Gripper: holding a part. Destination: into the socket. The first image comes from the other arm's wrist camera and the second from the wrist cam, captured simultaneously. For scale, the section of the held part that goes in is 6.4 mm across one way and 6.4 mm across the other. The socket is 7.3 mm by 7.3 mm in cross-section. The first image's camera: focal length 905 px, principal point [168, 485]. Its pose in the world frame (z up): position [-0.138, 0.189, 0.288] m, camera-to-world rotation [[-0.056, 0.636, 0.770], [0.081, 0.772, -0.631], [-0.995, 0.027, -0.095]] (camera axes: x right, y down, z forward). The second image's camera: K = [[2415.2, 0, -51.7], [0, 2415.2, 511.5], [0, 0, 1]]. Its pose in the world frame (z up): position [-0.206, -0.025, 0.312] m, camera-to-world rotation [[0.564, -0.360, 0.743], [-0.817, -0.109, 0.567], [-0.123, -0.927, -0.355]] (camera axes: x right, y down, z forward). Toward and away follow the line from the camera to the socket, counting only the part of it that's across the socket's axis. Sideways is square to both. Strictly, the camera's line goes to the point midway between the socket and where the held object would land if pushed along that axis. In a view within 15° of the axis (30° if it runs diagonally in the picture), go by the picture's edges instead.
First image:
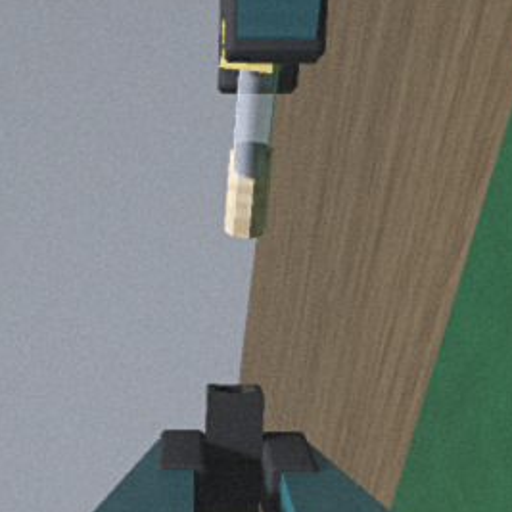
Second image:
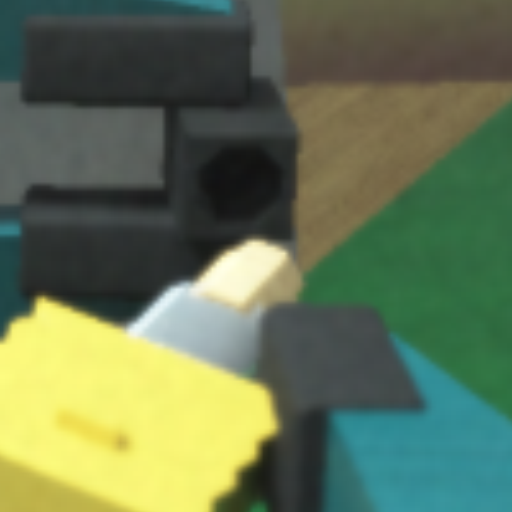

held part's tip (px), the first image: [245, 231]
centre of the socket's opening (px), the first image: [234, 388]
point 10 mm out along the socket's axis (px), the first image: [236, 331]
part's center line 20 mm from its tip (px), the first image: [256, 105]
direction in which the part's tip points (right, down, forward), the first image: [-0.03, 0.78, 0.62]
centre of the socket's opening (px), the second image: [240, 187]
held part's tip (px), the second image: [261, 283]
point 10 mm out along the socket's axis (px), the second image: [252, 216]
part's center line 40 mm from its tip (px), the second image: [88, 467]
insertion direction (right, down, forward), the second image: [0.01, -0.37, 0.93]
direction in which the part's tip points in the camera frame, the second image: [0.38, -0.37, 0.85]
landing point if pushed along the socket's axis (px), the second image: [227, 196]
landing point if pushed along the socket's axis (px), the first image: [239, 390]
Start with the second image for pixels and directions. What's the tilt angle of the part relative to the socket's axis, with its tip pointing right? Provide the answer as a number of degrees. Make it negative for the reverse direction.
21
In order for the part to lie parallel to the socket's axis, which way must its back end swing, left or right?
right
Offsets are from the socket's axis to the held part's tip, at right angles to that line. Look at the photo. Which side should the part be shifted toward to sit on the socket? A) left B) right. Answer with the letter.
B
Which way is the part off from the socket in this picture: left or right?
left
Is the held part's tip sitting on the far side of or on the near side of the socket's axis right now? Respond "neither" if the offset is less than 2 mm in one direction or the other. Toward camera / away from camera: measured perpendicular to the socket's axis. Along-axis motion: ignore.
neither
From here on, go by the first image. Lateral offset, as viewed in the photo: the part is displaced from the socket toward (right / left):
Right
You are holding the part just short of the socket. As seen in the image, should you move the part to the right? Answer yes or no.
No
